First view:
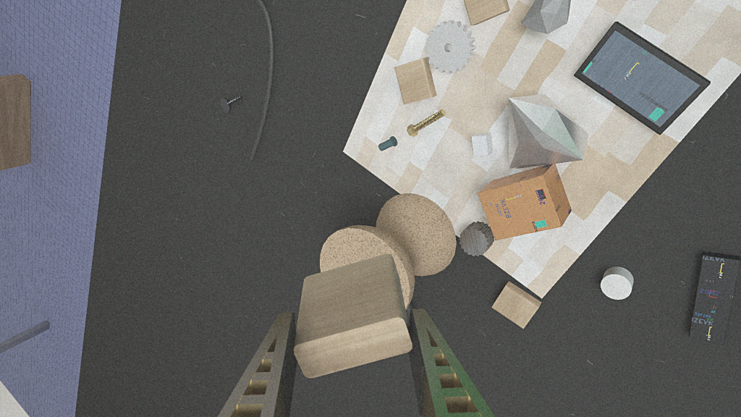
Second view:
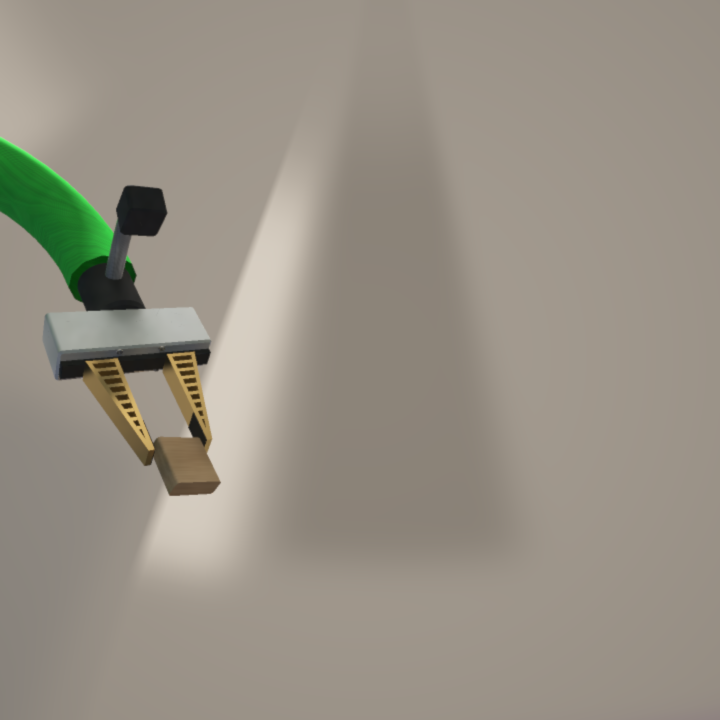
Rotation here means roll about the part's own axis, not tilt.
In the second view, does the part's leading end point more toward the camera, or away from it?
Toward
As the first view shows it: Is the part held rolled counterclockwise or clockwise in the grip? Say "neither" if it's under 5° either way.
Counterclockwise
